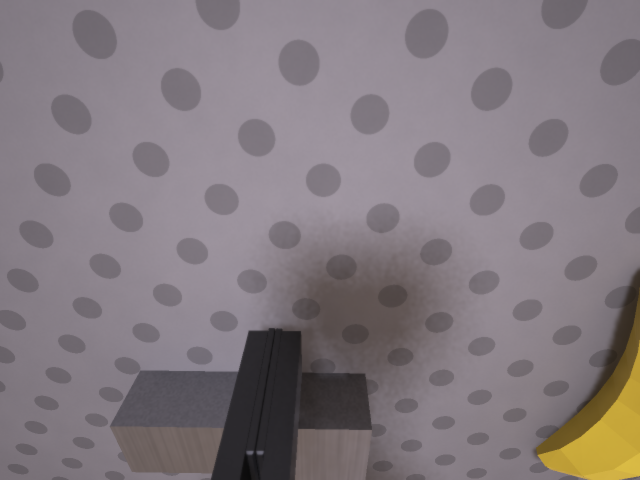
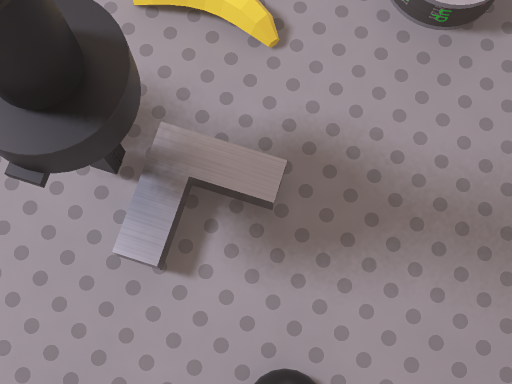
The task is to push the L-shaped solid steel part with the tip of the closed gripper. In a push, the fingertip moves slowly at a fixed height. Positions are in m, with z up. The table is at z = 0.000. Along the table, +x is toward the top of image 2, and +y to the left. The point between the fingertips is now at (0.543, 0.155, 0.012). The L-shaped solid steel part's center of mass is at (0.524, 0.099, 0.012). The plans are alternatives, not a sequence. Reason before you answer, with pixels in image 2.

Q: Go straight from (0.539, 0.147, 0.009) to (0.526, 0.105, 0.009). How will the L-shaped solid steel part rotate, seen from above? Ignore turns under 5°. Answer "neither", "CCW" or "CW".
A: Center of mass: (191, 186)
Path: (121, 166) to (182, 185)
The line of the push goes through the center of mass.
That leaves almost no lever to turn it.
Answer: neither

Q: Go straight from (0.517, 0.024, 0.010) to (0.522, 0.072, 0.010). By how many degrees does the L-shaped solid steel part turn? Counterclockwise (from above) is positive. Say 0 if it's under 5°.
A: Center of mass: (191, 186)
Path: (303, 198) to (232, 190)
Looking along the push, its line passes 0.001 m right of the center of mass.
That leaves almost no lever to turn it.
Answer: 0

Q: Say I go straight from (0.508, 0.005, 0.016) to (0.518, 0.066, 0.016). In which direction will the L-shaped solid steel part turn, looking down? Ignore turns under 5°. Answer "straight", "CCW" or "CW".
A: Center of mass: (191, 186)
Path: (333, 210) to (241, 195)
Looking along the push, its line passes 0.001 m left of the center of mass.
That leaves almost no lever to turn it.
Answer: straight

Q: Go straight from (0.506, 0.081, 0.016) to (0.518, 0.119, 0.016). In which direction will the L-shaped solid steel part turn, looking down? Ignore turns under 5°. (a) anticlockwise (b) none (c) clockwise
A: Center of mass: (191, 186)
Path: (217, 212) to (160, 194)
Looking along the push, its line passes 0.012 m left of the center of mass.
Pushing on the left turns it clockwise.
Answer: c
